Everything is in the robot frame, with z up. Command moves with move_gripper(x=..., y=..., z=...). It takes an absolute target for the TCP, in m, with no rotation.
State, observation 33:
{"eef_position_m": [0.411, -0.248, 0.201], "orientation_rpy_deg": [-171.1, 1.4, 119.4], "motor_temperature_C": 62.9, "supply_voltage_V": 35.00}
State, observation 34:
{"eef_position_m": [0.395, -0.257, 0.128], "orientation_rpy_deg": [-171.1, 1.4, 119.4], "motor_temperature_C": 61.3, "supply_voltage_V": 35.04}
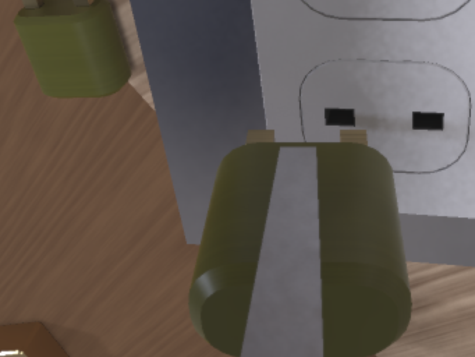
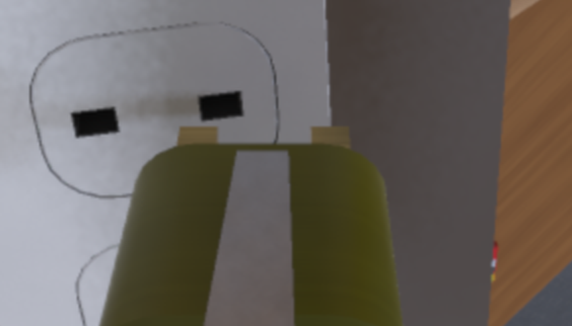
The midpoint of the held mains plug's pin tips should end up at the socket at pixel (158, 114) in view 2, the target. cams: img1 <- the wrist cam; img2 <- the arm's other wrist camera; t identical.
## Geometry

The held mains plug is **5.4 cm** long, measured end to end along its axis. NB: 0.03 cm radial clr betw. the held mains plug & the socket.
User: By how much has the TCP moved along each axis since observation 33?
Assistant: [-0.016, -0.009, -0.073]
